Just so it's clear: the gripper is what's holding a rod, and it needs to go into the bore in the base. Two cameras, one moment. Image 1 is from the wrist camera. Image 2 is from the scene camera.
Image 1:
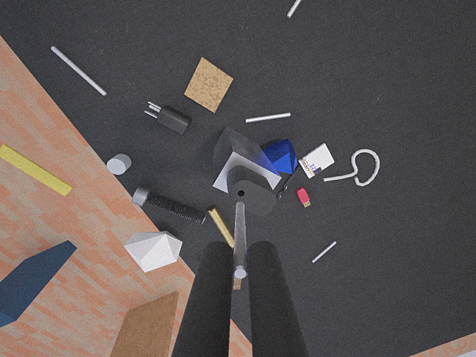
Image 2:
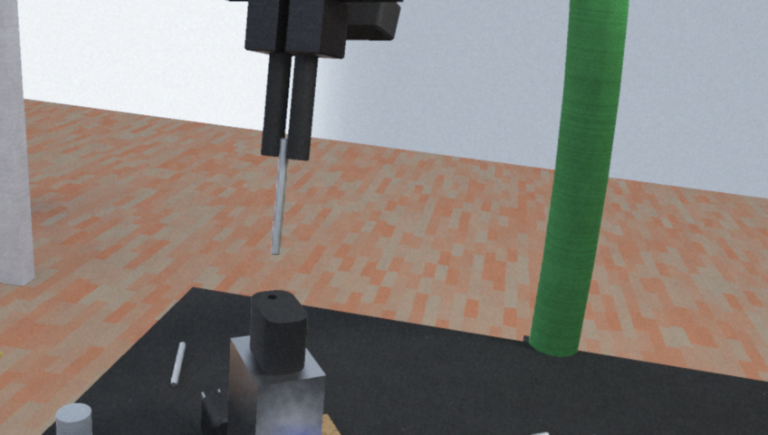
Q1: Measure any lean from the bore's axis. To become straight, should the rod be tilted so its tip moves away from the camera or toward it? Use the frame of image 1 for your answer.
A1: It should be tilted so its tip moves toward the camera.
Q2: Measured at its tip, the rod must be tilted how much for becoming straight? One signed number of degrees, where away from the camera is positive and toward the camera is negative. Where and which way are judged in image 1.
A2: -11.6°
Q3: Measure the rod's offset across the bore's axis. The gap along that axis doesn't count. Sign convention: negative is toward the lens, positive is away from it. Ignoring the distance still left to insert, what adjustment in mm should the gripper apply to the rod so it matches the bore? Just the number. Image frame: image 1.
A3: 5
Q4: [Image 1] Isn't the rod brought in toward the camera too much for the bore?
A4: Yes
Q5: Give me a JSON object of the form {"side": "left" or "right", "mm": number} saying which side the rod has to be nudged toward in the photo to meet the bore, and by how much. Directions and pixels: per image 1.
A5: {"side": "right", "mm": 3}
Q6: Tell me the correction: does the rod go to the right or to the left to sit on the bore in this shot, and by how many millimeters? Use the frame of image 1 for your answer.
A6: To the right, 3 millimeters
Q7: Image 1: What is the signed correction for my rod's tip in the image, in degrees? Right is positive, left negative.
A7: -4.1°
